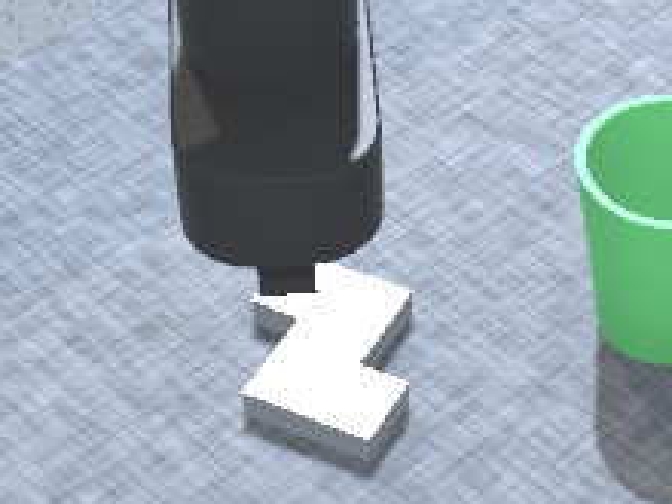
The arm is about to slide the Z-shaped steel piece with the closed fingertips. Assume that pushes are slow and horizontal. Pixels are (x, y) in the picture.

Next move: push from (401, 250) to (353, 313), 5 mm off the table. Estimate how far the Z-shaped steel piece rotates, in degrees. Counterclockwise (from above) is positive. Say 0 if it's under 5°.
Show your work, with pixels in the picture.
In the picture, it goes mostly down.
The center of mass is at (329, 352).
The push's line passes through the center of mass.
Pushing down, through the center of mass, slides it with almost no turn.
Answer: 0
